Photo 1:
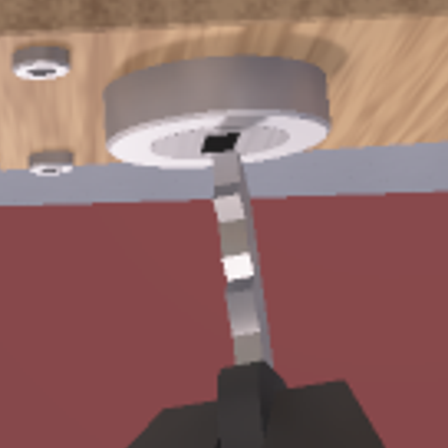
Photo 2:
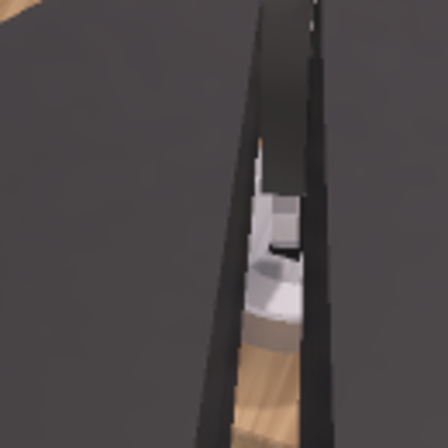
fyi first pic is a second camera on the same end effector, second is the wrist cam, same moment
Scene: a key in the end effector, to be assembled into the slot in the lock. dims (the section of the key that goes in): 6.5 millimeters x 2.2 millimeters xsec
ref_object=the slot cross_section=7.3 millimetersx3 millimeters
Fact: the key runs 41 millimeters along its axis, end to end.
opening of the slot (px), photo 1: (219, 142)
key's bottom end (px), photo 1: (226, 155)
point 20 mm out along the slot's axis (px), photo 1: (237, 372)
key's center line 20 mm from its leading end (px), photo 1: (257, 386)
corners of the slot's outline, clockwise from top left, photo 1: (205, 134), (240, 132), (233, 151), (199, 153)
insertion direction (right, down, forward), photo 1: [-0.11, -0.96, 0.27]
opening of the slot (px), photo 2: (294, 227)
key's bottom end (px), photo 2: (285, 238)
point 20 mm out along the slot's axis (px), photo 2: (316, 77)
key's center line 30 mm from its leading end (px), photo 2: (290, 22)
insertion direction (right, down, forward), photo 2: [-0.10, 0.72, 0.68]
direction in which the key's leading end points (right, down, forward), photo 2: [-0.03, 0.66, 0.75]
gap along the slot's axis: 1.8 mm
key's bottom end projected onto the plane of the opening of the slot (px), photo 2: (283, 250)
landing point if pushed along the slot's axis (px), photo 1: (224, 135)

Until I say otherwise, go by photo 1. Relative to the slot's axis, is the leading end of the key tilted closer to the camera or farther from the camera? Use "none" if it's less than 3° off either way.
farther

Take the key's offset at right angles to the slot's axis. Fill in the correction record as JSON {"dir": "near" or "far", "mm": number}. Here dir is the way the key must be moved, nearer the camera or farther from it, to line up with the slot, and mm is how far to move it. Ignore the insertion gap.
{"dir": "far", "mm": 2.8}

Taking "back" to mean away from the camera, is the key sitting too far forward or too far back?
too far forward

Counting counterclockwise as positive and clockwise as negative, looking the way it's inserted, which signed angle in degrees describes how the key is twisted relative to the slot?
15°

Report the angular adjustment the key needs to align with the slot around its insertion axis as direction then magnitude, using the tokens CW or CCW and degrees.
CW 15

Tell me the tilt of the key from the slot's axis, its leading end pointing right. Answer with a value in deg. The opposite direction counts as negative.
-3

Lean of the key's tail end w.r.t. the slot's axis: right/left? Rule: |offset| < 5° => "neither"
neither

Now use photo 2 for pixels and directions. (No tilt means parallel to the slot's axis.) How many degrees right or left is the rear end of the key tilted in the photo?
4° left.

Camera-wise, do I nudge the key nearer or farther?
farther

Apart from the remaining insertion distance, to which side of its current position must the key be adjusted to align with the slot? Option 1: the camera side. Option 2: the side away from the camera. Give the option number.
2
